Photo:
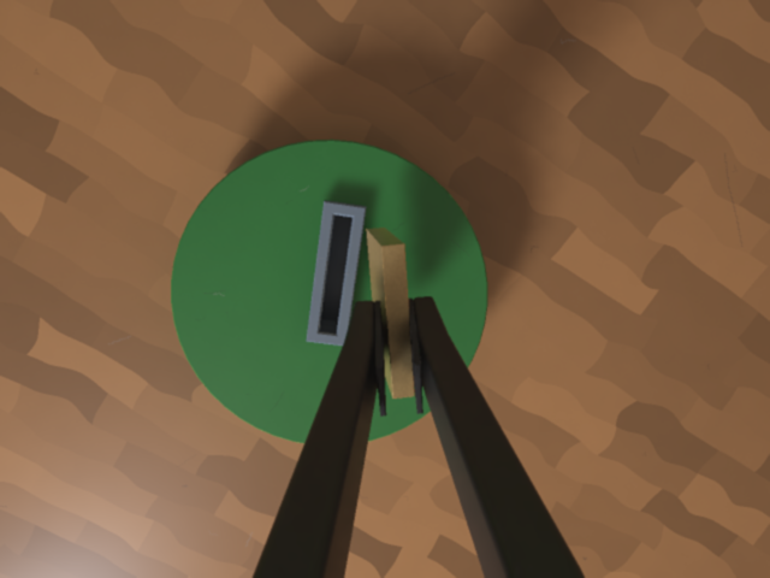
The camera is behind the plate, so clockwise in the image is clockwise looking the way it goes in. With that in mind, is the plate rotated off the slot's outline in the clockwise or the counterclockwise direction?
It's rotated off in the counterclockwise direction.
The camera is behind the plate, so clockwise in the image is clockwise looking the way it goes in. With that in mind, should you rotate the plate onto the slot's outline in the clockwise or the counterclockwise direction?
Rotate it in the clockwise direction.
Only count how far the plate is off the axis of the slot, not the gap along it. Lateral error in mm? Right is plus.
14.8 mm
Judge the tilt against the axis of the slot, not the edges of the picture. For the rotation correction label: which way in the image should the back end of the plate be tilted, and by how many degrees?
Left, 4°
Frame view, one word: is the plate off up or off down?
down
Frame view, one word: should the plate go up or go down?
up
